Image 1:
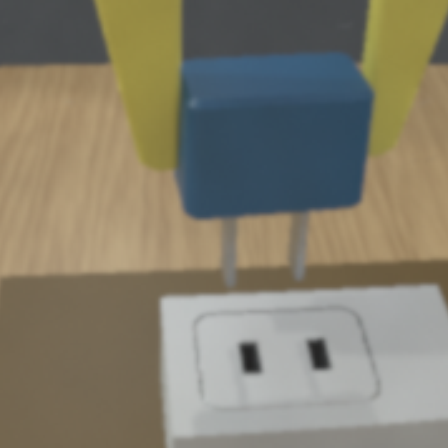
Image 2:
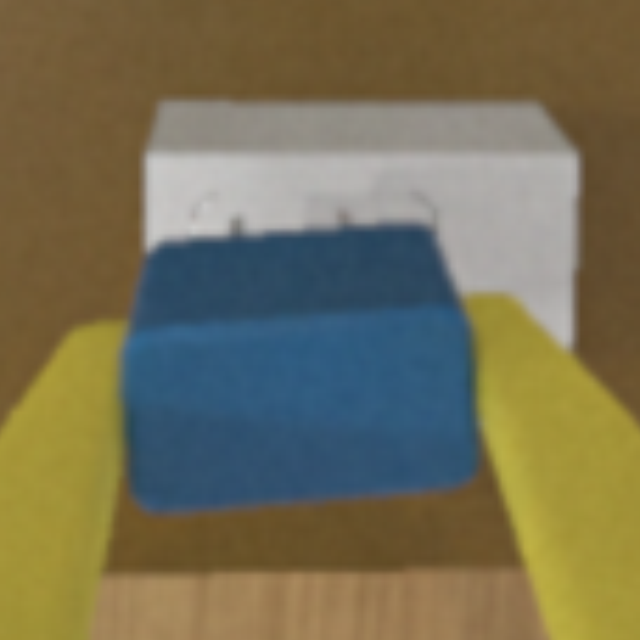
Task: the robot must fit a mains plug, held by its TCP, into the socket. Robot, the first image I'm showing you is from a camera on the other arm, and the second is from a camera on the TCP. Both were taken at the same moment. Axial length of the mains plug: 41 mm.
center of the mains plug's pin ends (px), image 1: [261, 274]
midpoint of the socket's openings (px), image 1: [284, 355]
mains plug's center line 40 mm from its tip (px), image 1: [273, 78]
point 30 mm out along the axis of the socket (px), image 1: [297, 223]
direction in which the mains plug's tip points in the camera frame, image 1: [-0.03, 0.81, 0.58]
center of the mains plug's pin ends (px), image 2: [291, 238]
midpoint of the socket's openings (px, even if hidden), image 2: [313, 290]
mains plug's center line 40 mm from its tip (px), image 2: [302, 412]
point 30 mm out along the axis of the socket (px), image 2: [326, 417]
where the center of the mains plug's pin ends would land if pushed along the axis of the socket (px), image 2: [289, 205]
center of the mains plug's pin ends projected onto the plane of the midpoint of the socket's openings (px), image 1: [258, 316]
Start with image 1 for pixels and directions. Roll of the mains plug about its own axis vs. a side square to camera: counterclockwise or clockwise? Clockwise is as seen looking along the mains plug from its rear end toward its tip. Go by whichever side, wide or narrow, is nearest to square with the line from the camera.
counterclockwise
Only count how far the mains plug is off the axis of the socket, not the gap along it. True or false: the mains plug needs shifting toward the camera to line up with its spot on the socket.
True
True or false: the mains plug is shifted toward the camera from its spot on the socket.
False
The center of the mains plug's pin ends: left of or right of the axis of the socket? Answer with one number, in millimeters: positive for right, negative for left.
-5.5
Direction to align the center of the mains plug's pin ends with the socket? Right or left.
right
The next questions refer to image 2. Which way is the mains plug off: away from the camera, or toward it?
toward
